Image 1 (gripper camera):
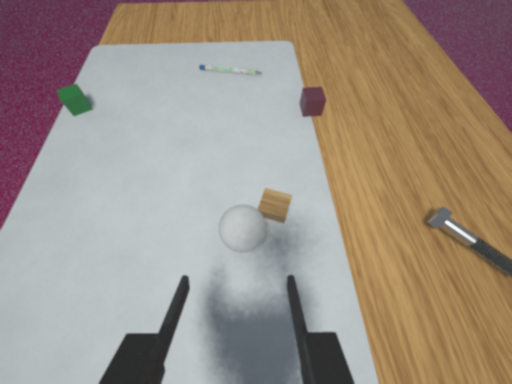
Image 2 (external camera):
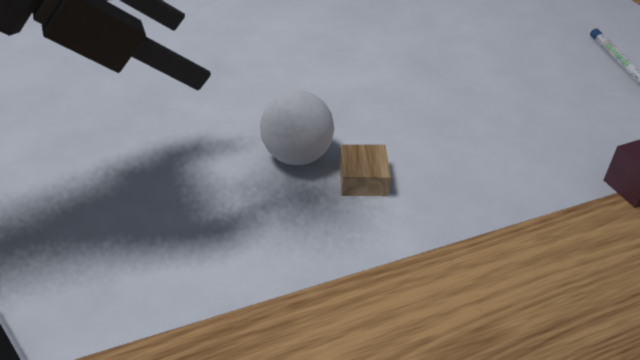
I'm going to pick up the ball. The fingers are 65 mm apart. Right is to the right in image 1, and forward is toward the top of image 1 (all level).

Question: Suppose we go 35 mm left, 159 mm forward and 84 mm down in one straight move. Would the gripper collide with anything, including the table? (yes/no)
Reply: no
